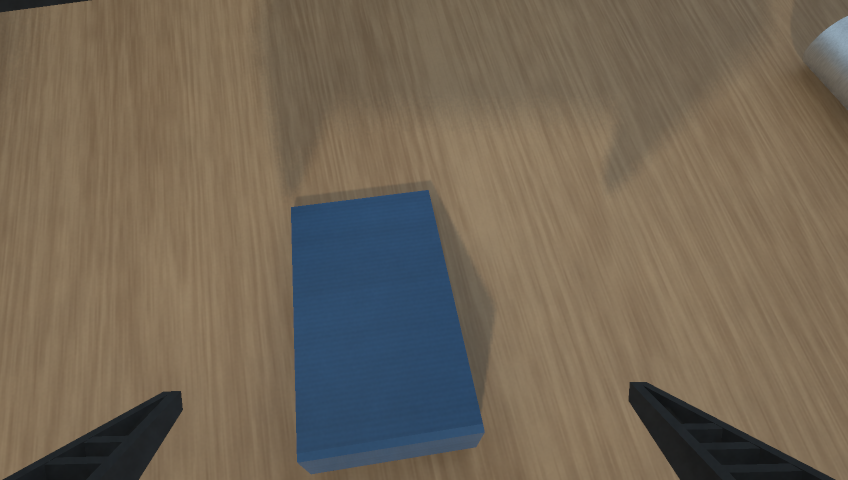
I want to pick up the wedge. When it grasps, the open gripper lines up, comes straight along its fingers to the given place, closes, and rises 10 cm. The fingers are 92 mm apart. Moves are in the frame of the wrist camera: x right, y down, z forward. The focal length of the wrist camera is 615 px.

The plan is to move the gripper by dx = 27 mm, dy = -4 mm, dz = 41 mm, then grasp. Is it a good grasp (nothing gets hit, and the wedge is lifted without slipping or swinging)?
No.

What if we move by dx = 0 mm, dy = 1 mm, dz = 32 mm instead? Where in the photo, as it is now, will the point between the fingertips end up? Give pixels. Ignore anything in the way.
(411, 368)

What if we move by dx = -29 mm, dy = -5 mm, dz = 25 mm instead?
(290, 349)

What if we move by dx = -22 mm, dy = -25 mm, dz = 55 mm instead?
(338, 264)

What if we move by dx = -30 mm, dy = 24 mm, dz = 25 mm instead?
(289, 466)

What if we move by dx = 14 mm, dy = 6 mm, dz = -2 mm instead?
(478, 425)

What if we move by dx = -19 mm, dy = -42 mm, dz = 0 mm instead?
(314, 194)
